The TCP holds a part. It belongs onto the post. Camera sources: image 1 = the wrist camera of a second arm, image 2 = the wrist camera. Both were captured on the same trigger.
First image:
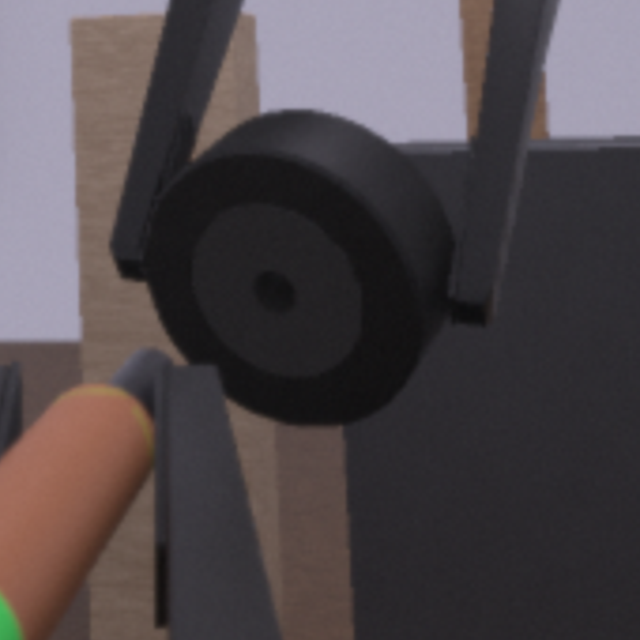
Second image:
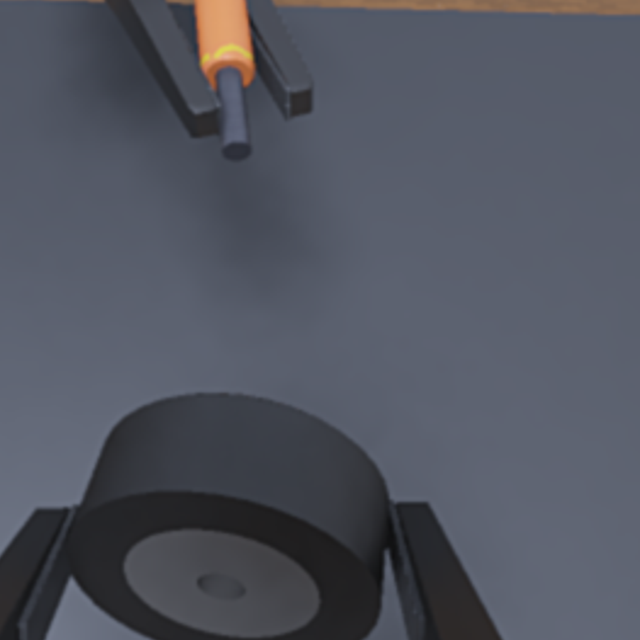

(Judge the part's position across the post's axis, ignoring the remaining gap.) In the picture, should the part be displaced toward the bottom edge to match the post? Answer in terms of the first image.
No
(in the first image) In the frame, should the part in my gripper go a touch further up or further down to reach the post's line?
up
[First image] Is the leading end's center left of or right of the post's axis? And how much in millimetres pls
Right, 4.3 mm
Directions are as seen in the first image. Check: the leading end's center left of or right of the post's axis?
Right
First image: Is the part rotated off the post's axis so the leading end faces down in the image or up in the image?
Down
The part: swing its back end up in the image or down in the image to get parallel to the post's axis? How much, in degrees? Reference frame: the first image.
Down, 14.2 degrees
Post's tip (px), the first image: [150, 374]
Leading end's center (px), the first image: [274, 292]
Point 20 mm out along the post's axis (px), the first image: [187, 326]
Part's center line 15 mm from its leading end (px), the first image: [311, 250]
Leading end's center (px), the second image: [244, 486]
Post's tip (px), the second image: [237, 151]
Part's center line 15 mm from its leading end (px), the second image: [225, 570]
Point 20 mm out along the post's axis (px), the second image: [246, 232]
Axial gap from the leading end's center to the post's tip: 65.8 mm
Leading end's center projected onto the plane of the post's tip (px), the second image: [215, 174]
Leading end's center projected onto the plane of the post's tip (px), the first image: [189, 439]
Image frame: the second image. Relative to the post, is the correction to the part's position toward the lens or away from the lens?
Toward the lens
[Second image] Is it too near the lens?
No
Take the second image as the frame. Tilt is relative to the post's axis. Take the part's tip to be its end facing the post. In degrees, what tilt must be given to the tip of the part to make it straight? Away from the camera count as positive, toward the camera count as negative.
-15.7°
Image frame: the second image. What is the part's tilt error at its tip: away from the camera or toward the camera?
The tip is off by 15.7° away from the camera.
